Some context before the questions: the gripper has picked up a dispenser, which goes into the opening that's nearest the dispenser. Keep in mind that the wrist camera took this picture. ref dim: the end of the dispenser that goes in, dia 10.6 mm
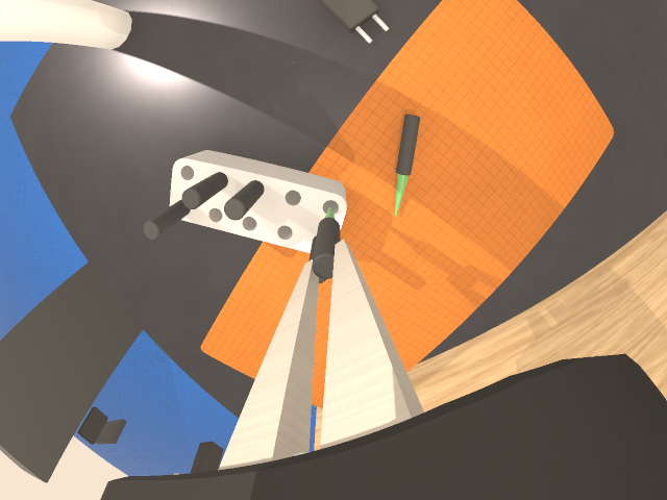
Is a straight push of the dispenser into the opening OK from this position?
Yes. It's lined up and straight, so guide it straight in.
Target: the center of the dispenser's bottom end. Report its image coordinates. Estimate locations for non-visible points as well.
(330, 208)
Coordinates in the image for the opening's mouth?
(330, 207)
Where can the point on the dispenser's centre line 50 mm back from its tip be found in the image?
(328, 232)
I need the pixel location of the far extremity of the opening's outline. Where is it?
(330, 215)
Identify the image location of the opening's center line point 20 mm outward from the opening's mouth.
(330, 216)
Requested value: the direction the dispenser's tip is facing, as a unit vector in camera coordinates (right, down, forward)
[0.01, -0.43, 0.90]
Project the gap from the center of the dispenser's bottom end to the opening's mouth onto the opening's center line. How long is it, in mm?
Can't tell exactly at this size: probably 0 to 16 mm. A closer look would help.
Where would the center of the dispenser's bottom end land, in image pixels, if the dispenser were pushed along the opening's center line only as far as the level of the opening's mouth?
(330, 207)
